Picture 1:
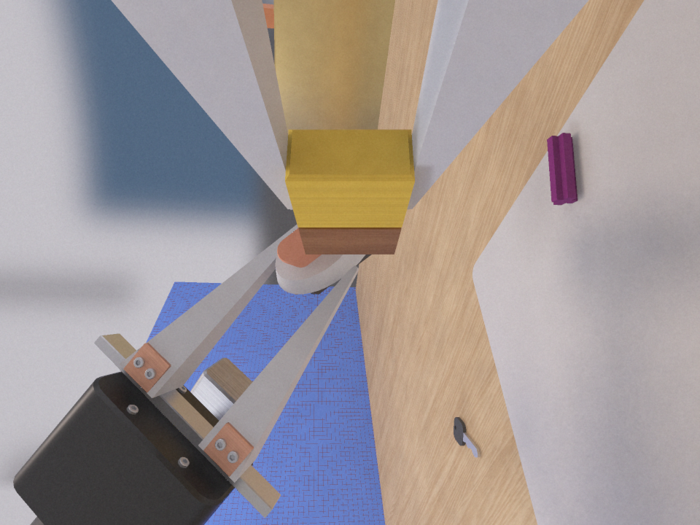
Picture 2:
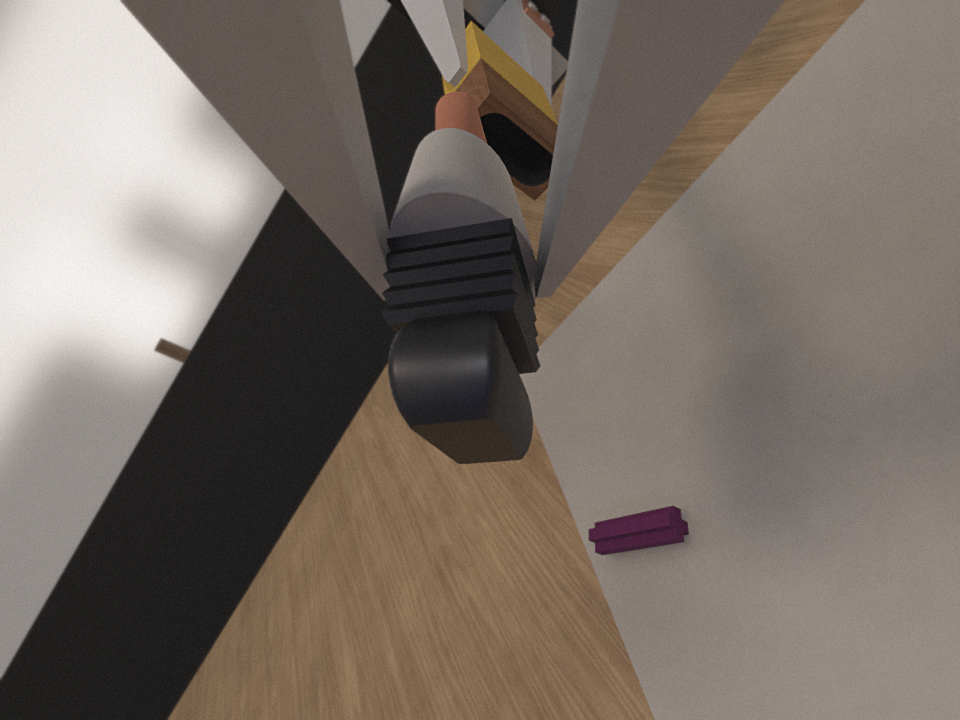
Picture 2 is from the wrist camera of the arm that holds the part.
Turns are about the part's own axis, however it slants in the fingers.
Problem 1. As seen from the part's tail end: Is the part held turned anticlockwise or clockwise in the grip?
anticlockwise
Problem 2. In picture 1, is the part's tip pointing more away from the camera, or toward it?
toward
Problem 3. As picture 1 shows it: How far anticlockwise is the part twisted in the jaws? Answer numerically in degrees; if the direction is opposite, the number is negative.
-13.2
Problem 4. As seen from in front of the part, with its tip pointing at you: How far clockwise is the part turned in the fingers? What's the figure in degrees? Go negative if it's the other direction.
+13.2
